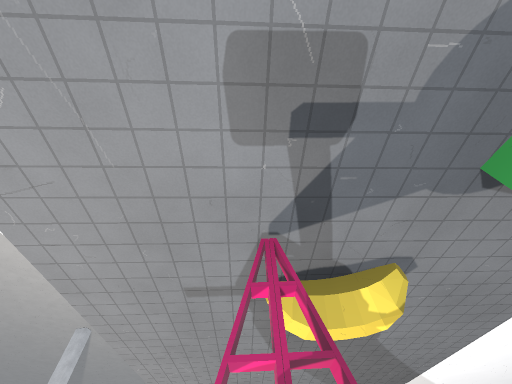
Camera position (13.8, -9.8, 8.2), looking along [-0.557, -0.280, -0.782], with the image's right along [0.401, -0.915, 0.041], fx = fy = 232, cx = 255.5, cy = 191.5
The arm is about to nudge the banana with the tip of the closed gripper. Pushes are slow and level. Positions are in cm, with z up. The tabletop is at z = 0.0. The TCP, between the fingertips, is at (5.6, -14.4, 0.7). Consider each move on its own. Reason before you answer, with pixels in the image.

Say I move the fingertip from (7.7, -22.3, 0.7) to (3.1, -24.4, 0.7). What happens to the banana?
Center of mass: (337, 303)
Path: (414, 253) to (383, 299)
Looking along the push, its line passes 3.7 cm left of the center of mass.
Pushing on the left turns it clockwise.
Answer: It slides, and turns clockwise by about 35° (seen from above).

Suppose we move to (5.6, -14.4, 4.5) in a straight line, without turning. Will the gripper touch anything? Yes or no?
Path of the gripper's tip: (268, 243) to (277, 325)
Height above the table: 0.7 cm to 4.5 cm
Nothing is in the way.
Answer: No
